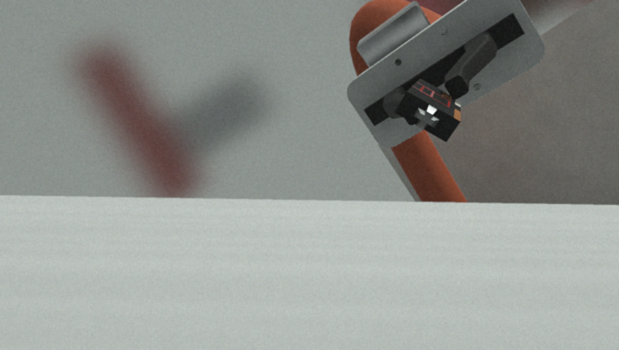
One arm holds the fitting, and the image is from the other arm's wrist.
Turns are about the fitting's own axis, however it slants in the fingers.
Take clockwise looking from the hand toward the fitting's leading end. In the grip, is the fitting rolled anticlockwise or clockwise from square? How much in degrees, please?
27.6° clockwise
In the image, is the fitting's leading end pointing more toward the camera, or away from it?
Toward
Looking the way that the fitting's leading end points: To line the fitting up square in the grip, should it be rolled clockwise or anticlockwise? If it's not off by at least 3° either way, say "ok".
Anticlockwise
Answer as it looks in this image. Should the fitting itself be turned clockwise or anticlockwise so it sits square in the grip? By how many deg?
27.6° clockwise
